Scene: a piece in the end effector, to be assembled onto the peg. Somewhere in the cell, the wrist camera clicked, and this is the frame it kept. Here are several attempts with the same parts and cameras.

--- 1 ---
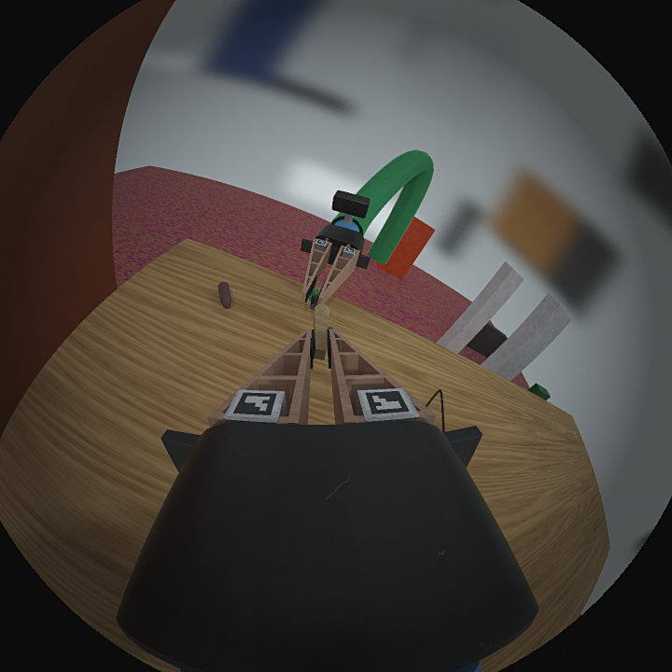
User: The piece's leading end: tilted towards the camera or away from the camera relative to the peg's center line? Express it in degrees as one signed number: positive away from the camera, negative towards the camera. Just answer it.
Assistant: 0
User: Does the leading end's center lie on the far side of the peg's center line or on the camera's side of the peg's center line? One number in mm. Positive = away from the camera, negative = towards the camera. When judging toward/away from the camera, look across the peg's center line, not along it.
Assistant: 0.6
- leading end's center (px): (321, 310)
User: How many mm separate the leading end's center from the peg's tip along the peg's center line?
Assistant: Unclear at this size: probably 6 to 32 mm. A closer look would settle it.

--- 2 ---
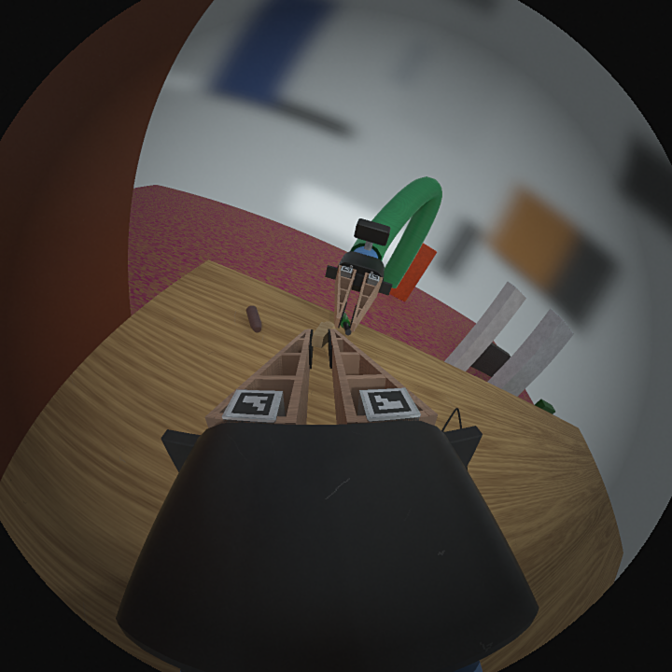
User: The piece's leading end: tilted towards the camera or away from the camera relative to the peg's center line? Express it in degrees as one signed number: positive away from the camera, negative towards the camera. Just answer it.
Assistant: 13
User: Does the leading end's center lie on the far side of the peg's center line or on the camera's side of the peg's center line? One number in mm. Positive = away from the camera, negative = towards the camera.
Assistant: -14.2
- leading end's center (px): (328, 328)
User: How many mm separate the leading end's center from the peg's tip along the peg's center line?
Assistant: Unclear at this size: probably 9 to 37 mm. A closer look would settle it.
